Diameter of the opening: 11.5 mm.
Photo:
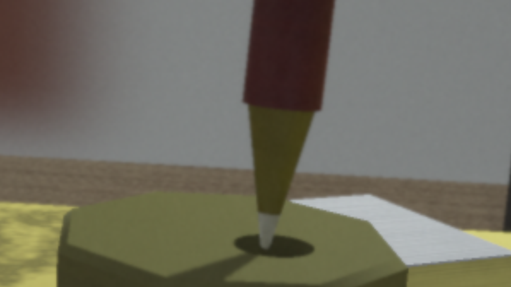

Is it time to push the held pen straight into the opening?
No. Tilt the held pen's rear end 2 deg left and 3 deg closer to the camera, pivoting on its lower end. Move the held pen 0.11 cm right and 0.19 cm farther from the camera. Then slide it straight in.
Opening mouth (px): (273, 245)
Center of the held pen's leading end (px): (265, 247)
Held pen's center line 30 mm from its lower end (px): (290, 31)
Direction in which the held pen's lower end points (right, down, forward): [-0.09, 0.98, 0.17]

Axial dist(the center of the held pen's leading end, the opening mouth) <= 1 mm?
Yes
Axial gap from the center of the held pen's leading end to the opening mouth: 0.02 cm
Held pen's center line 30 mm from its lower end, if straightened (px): (281, 31)
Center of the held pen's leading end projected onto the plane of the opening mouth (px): (265, 248)
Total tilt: 4 deg
